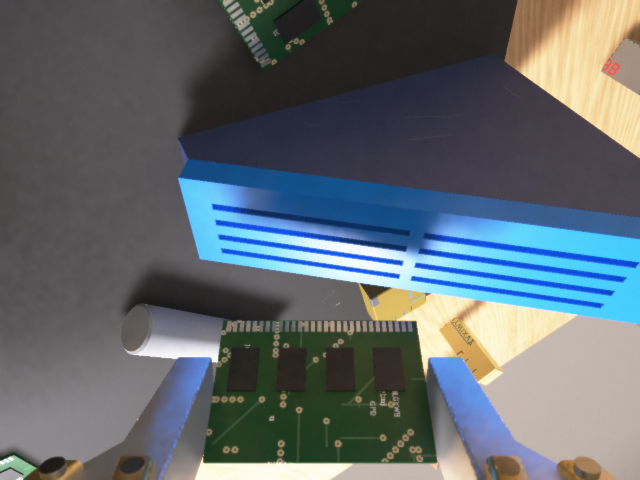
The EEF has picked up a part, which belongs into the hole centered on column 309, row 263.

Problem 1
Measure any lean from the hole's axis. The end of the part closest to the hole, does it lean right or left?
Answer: It leans left.
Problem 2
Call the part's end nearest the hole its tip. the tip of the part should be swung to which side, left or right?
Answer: right
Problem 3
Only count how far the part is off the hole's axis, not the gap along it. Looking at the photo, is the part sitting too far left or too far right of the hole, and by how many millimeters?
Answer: Too far right, 7.3 mm
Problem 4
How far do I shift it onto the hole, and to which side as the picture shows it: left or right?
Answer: 7.3 mm to the left
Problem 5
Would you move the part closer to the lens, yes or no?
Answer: Yes
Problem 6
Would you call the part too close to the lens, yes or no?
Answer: No
